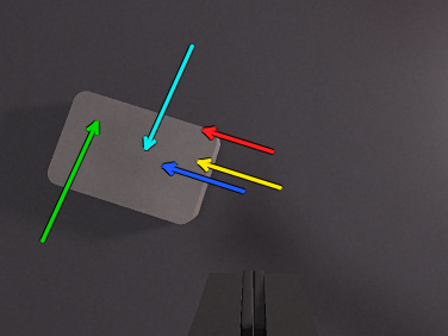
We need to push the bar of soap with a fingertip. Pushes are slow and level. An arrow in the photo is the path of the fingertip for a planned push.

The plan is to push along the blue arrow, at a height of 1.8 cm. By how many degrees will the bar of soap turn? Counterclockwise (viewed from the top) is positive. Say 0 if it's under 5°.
0

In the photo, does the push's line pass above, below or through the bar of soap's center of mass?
Through it

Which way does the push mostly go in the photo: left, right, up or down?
left

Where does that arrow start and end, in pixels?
From (243, 191) to (164, 166)
